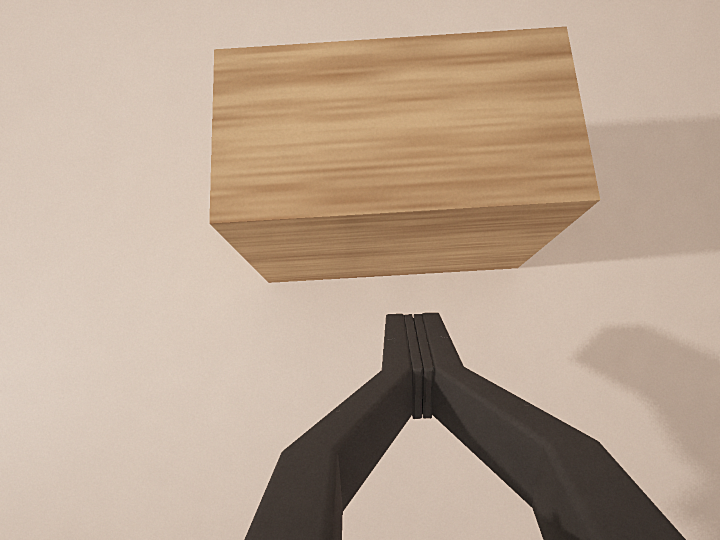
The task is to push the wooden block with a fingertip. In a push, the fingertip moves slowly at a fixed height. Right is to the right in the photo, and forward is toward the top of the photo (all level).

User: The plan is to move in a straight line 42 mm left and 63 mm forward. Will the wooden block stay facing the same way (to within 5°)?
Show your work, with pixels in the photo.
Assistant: The push goes from (412, 336) to (263, 121).
In the photo, it goes mostly up.
The center of mass is at (391, 177). Projected to the push's height, it's at (393, 149).
The push's line passes left of the center of mass.
Pushing up, left of the center of mass, turns it clockwise.
Answer: No
